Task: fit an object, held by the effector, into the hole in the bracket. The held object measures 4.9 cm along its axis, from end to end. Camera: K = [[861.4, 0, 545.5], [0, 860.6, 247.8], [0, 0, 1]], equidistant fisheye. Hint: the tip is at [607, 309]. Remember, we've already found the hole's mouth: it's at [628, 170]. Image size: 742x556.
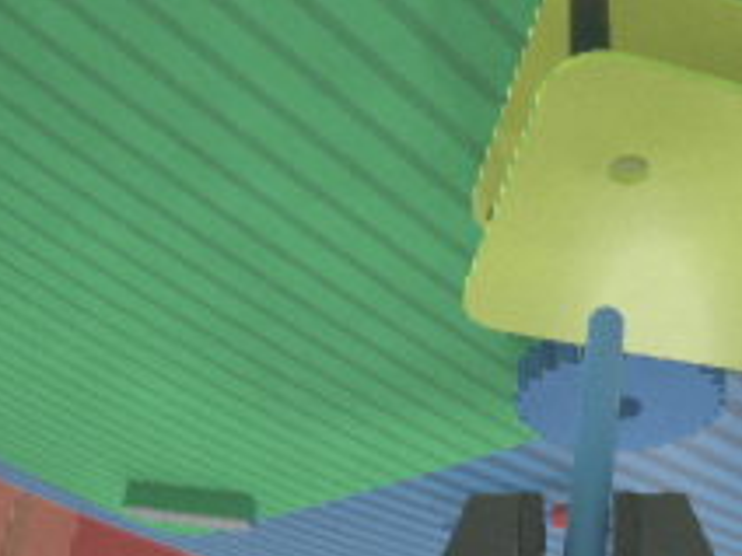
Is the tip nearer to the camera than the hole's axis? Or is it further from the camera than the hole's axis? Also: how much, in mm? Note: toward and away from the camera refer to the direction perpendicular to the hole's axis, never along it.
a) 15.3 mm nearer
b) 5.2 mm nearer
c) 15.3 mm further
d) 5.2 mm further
c
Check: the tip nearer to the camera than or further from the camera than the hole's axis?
Further
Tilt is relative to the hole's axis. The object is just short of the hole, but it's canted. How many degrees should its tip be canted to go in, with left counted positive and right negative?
+5°
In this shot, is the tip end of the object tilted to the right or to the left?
It's tilted to the right.
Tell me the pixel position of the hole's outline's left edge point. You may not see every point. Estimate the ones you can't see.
[607, 171]
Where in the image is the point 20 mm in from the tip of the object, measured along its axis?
[594, 449]
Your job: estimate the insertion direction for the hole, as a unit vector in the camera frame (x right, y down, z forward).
[0.01, -0.78, 0.63]
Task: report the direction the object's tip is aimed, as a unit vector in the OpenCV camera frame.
[0.11, -0.76, 0.64]
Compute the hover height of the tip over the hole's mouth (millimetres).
9.7
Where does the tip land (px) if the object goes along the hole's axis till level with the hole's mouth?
[605, 250]
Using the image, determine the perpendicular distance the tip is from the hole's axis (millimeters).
15.7
